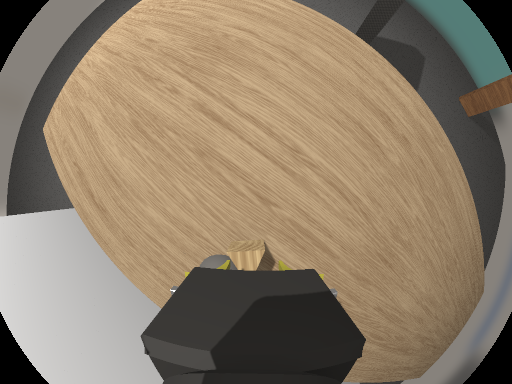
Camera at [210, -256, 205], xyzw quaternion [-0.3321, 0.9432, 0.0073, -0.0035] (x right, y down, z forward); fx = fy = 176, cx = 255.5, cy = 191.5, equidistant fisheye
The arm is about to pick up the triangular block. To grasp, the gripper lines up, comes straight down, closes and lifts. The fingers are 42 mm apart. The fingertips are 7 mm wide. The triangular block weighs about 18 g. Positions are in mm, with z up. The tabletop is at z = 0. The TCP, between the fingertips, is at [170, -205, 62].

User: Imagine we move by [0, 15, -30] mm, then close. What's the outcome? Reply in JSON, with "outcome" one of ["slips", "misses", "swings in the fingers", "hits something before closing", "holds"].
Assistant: {"outcome": "holds"}
